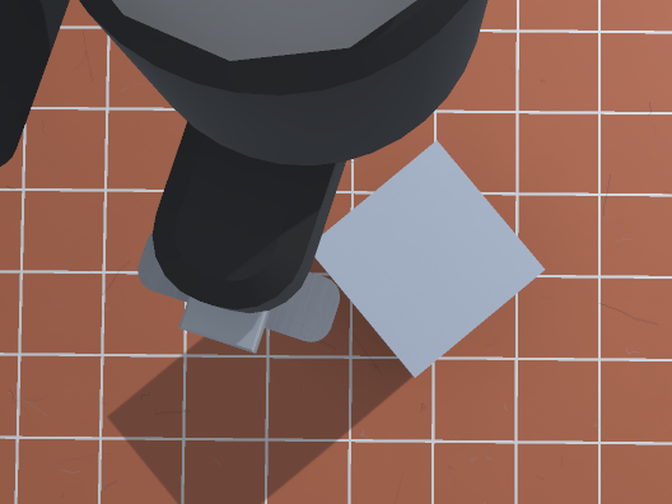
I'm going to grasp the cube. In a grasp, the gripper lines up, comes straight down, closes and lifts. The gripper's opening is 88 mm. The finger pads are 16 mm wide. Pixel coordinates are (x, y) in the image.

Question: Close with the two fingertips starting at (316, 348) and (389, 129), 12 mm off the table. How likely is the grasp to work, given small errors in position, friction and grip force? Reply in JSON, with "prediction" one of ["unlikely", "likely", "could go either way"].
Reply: {"prediction": "unlikely"}
